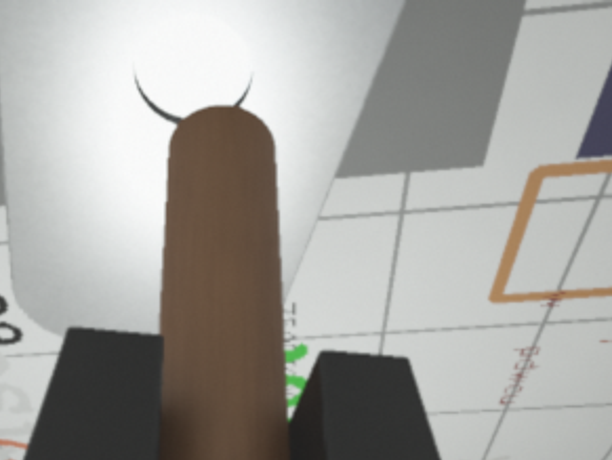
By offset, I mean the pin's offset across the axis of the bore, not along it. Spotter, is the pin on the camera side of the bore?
No
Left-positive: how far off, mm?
-3 mm
